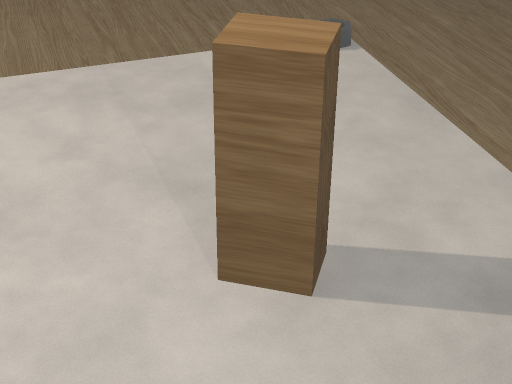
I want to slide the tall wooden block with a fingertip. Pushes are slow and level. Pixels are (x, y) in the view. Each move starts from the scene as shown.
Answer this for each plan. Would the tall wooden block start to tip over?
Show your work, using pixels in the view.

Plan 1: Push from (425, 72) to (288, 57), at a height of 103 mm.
Center of mass: (275, 159)
The push is 103 mm up, and the edge of the base is 22 mm past the center of mass.
Tipping takes table friction over about 0.2, and most tables have more.
Answer: Yes.

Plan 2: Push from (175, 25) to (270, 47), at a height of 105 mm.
Center of mass: (275, 159)
The push is 105 mm up, and the edge of the base is 25 mm past the center of mass.
Tipping takes table friction over about 0.2, and most tables have more.
Answer: Yes.
